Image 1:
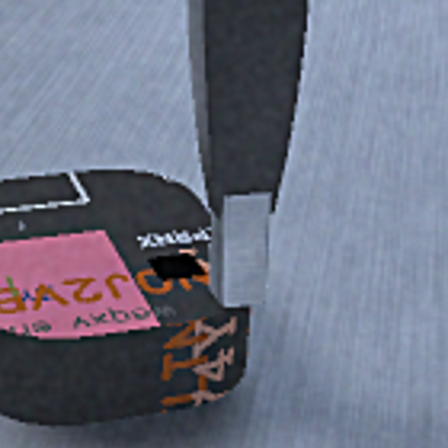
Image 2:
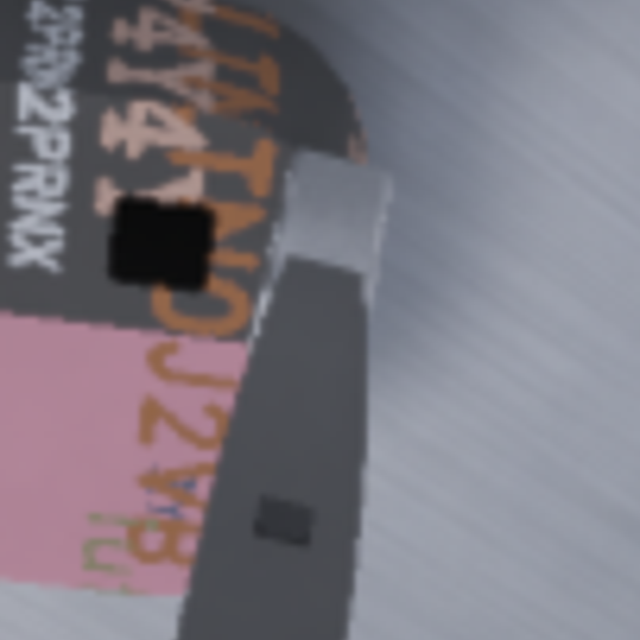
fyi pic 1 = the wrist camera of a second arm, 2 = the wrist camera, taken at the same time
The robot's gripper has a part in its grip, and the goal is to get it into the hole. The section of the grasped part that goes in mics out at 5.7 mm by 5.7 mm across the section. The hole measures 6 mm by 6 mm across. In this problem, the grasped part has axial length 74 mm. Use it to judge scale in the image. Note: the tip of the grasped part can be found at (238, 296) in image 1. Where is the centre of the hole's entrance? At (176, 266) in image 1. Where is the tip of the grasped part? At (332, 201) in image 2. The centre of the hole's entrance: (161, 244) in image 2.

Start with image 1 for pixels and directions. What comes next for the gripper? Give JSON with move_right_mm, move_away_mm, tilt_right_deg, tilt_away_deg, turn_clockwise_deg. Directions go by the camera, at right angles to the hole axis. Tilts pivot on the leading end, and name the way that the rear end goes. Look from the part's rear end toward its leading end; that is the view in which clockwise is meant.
{"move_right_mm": -7.6, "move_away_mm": 7.0, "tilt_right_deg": 2, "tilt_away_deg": -5, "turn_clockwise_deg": -4}
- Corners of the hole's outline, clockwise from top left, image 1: (145, 258), (191, 252), (208, 275), (160, 281)
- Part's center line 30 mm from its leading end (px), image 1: (245, 46)
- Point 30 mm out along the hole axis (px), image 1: (187, 33)
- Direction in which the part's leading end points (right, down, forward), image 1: [0.02, 0.92, 0.40]
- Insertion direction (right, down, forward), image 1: [-0.01, 0.87, 0.49]
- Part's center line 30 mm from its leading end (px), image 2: (270, 543)
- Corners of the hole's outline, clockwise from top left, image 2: (113, 192), (220, 206), (208, 295), (104, 282)
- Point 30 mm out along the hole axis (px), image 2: (135, 595)
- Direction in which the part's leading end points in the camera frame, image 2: [0.09, -0.75, 0.65]
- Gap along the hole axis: 0.4 mm
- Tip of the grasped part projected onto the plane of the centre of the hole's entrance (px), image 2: (332, 197)
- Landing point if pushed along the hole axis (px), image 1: (237, 299)

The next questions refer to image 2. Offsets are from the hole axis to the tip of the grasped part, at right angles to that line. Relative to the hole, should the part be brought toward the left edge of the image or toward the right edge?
It should be brought toward the left edge.

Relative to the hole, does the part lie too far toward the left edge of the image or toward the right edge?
It lies too far toward the right edge.

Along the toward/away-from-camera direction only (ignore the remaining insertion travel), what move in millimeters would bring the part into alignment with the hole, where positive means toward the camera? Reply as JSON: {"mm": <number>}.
{"mm": -3.7}
